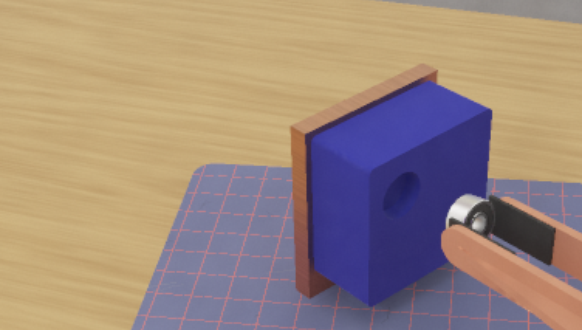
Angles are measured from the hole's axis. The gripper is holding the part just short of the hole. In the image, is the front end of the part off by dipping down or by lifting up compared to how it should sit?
down
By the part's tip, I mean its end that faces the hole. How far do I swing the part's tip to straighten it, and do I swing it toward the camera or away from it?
3°, toward the camera
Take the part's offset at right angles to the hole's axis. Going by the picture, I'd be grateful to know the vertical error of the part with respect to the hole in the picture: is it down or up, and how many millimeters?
Up, 3 mm
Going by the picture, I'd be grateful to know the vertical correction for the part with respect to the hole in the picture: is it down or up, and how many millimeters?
Down, 3 mm
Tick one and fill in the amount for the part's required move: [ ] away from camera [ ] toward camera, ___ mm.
Away from camera, 3 mm
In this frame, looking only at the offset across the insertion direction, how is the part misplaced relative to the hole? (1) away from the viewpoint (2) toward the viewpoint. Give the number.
2
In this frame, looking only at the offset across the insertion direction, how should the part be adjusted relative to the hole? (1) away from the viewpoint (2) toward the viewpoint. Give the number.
1
